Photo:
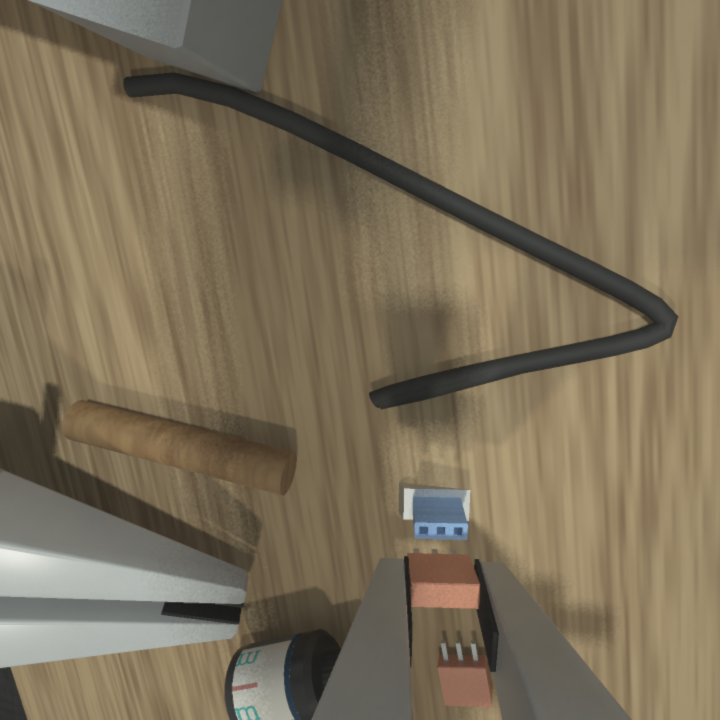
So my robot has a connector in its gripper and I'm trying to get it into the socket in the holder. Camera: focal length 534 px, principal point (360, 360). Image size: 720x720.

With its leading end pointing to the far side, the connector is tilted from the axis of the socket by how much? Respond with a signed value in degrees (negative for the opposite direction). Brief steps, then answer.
If it were straight, the connector would be seen about 34° from end-on
It's seen about 25° from end-on
Its back end leans 34 - 25 = 9° to the near side, so its leading end points to the far side
So: 9

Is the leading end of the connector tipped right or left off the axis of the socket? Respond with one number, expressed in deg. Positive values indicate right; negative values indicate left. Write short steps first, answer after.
Leading end at (434, 551)
20 mm back along its center line: (443, 588)
If it were straight, that would be at (440, 600)
The difference has a component of 4.1 px right
At about 4.14 px/mm, that's 4.1 / 4.14 = 1.0 mm
Its back end leans asin(1.0 / 20) = 3° that way, so its leading end points left
So: -3
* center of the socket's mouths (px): (441, 531)
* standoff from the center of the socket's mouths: 9.6 mm
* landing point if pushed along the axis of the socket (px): (431, 532)
